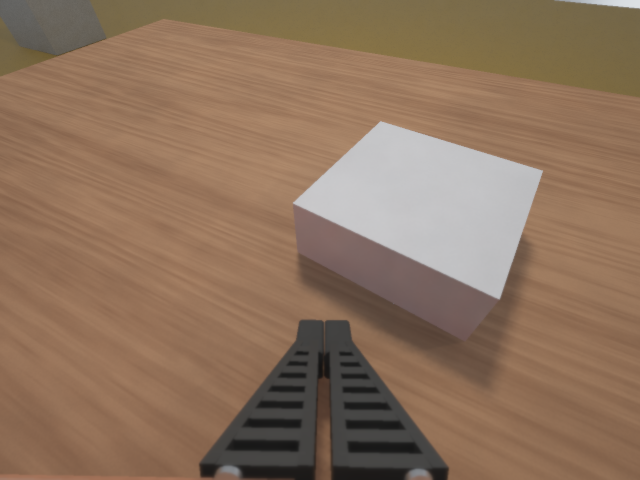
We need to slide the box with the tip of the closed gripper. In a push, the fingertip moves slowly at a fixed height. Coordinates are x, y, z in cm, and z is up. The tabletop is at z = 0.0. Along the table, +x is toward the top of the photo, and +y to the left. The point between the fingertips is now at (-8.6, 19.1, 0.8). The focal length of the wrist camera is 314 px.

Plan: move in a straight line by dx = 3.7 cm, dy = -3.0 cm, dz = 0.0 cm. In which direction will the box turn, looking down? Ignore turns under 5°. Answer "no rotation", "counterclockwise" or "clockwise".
no rotation
